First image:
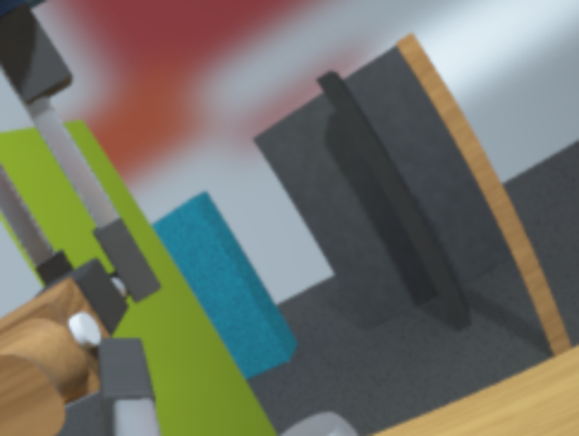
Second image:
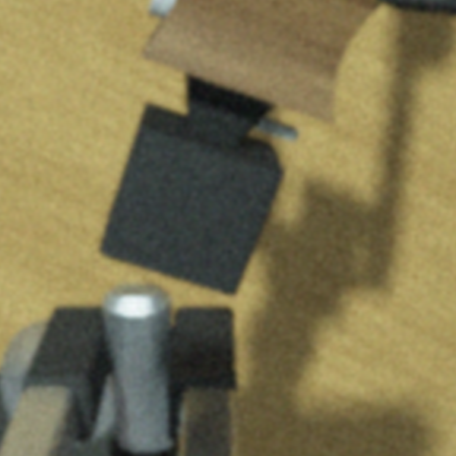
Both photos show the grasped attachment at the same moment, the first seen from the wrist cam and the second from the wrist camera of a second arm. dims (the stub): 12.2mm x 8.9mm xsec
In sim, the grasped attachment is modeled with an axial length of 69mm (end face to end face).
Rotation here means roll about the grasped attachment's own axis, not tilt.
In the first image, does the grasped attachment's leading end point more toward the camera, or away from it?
away
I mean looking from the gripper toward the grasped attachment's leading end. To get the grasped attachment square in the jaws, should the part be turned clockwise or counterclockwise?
clockwise
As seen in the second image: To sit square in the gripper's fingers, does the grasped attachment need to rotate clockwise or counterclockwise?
clockwise
